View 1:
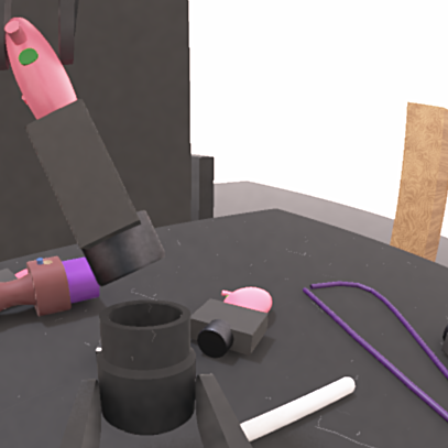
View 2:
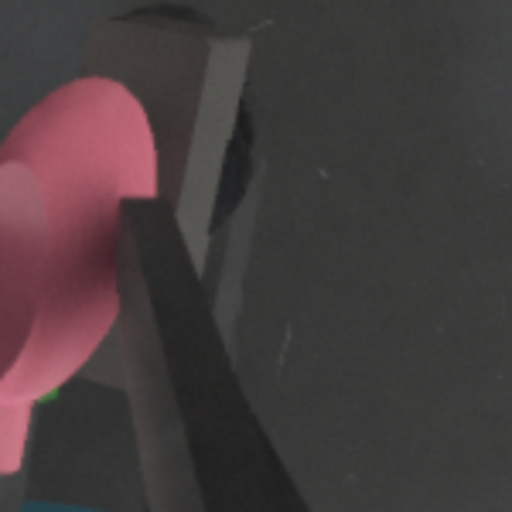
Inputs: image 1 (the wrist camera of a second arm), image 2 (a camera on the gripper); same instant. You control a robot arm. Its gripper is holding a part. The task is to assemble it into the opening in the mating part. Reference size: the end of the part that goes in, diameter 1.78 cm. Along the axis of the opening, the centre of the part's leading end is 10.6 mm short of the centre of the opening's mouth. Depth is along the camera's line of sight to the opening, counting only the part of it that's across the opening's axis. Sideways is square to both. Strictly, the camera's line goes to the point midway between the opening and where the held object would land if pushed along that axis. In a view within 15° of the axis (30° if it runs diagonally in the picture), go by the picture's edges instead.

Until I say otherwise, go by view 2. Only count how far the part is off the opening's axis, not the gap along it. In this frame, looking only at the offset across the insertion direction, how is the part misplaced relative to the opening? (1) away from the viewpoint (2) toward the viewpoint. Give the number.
2
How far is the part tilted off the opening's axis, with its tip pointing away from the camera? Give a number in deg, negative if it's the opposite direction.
22
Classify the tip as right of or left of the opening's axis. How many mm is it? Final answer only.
left, 2.0 mm
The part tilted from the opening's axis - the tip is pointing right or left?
right
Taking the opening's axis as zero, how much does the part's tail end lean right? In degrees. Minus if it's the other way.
-13
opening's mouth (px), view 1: (144, 313)
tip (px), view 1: (133, 271)
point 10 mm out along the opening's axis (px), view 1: (143, 273)
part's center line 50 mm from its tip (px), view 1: (50, 96)
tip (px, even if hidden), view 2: (185, 165)
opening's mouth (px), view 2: (190, 140)
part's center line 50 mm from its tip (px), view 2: (79, 228)
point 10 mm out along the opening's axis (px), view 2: (202, 166)
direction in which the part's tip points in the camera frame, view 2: [0.26, -0.02, 0.96]
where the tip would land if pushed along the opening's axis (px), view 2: (173, 137)
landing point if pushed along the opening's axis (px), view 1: (134, 313)
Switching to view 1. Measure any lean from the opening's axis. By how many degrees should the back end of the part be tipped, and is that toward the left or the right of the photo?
23°, toward the right.
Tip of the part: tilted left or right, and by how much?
Right by 23°
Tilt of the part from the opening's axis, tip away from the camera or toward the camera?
toward
